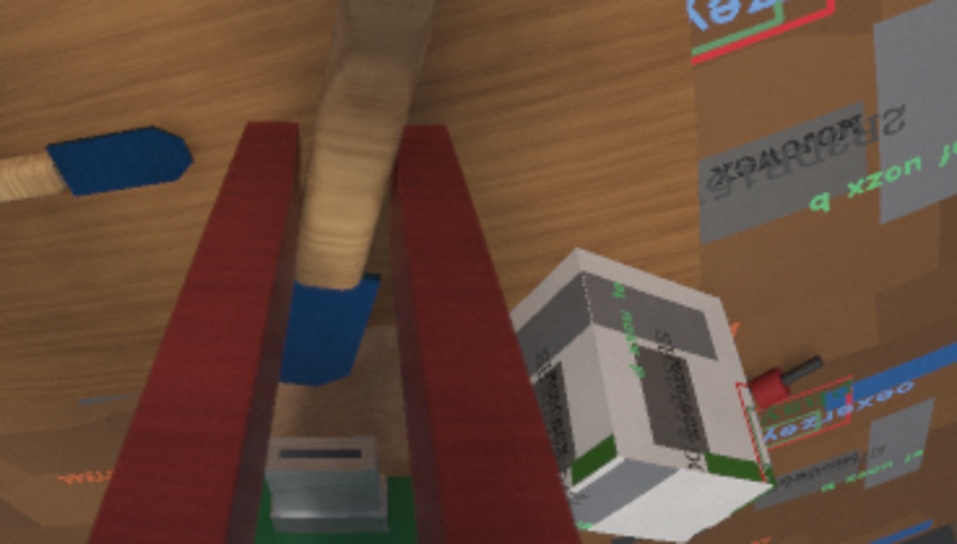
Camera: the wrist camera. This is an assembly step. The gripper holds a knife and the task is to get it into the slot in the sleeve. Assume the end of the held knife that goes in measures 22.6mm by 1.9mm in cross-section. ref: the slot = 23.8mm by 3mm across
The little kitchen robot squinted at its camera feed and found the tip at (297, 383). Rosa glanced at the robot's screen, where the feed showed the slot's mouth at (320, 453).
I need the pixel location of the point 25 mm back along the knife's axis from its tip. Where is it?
(310, 328)
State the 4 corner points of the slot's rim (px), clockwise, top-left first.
(279, 449), (361, 448), (361, 457), (279, 458)
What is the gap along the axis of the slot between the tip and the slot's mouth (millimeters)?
52.2
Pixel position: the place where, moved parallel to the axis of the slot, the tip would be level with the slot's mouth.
(319, 480)
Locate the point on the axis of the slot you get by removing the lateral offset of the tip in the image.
(299, 353)
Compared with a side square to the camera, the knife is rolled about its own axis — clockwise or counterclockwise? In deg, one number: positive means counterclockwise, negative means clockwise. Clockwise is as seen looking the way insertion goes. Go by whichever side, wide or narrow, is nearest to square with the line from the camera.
8
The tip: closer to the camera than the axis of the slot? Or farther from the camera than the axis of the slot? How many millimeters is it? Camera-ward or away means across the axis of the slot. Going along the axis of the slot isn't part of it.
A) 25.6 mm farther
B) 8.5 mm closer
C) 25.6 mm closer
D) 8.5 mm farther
B
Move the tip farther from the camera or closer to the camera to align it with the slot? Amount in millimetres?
8.5 mm farther
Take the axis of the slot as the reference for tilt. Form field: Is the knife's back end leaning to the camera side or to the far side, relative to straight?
The back end leans 7° to the camera side.
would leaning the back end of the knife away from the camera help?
yes
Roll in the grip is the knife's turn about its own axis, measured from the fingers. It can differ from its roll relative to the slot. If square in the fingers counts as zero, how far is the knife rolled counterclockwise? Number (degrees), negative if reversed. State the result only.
-1
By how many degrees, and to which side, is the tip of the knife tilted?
12° to the left
